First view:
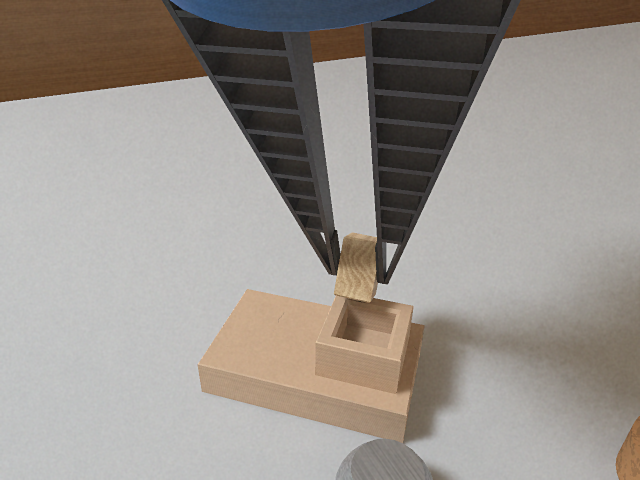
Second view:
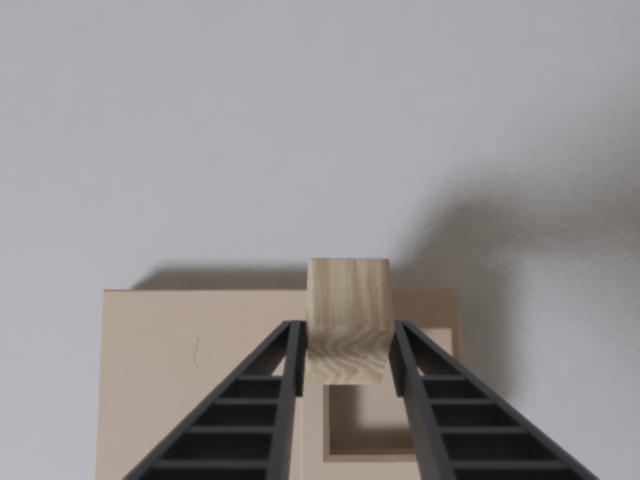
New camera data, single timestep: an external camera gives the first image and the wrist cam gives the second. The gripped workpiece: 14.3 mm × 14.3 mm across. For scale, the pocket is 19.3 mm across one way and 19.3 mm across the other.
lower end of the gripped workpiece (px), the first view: [355, 295]
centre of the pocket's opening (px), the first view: [366, 322]
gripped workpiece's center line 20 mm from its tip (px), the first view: [364, 245]
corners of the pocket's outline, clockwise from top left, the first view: [348, 301], [396, 311], [387, 345], [335, 334]
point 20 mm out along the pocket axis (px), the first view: [370, 280]
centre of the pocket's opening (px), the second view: [377, 405]
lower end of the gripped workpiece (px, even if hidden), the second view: [341, 352]
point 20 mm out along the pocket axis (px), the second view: [388, 412]
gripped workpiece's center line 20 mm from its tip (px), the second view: [349, 300]
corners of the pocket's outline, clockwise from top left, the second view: [329, 356], [424, 356], [427, 455], [329, 455]
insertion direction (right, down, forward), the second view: [-0.02, 0.16, 0.99]
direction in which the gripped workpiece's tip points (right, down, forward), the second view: [-0.04, 0.57, 0.82]
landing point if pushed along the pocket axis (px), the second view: [341, 352]
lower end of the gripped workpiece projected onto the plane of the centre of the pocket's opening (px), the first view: [354, 301]
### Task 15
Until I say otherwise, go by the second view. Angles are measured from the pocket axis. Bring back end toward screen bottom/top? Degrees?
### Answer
Toward screen bottom, 26°
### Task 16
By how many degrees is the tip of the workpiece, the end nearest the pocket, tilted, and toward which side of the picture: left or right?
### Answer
2° to the left
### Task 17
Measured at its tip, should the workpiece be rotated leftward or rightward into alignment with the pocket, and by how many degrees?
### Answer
Rightward, 2°
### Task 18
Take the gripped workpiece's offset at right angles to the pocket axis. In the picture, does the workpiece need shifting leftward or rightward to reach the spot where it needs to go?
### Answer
It needs shifting rightward.
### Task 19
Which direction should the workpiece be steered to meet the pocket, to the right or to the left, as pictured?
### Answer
It should be steered to the right.
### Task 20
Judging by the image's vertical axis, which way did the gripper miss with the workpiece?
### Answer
Up
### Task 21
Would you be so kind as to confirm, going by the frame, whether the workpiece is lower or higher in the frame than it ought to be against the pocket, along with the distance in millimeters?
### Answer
Higher, 10.5 mm
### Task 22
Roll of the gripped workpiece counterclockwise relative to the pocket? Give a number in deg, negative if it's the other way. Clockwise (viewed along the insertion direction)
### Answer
0
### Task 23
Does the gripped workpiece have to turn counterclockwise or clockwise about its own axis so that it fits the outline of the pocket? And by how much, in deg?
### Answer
0°
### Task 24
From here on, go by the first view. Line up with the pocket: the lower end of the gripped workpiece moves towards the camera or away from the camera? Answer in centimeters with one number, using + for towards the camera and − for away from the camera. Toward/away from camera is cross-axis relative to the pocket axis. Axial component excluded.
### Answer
1.16
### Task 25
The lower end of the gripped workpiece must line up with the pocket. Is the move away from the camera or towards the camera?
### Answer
towards
